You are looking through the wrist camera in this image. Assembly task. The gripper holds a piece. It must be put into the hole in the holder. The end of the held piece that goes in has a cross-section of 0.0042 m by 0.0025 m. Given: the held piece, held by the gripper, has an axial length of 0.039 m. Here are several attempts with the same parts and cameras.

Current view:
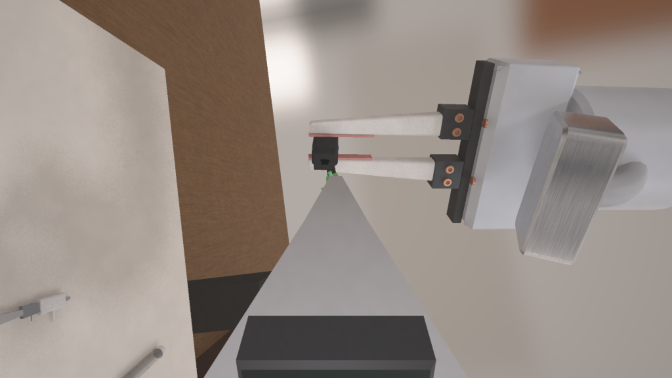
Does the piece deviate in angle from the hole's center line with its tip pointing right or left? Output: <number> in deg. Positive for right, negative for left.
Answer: -4
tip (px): [331, 170]
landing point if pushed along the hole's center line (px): [331, 161]
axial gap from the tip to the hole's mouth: 1.20 cm

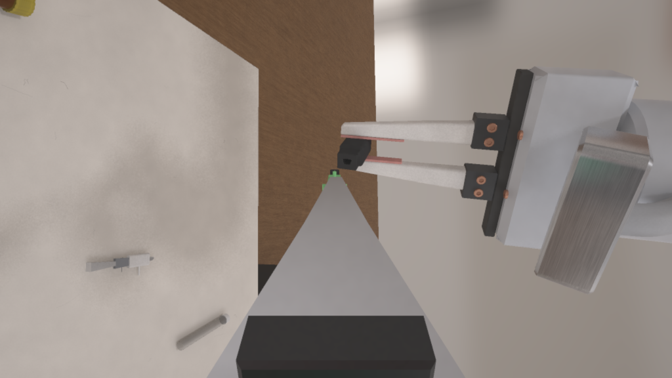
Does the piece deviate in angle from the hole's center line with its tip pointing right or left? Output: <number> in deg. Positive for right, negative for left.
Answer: -15
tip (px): [334, 171]
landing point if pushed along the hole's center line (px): [347, 153]
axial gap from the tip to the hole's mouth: 2.48 cm
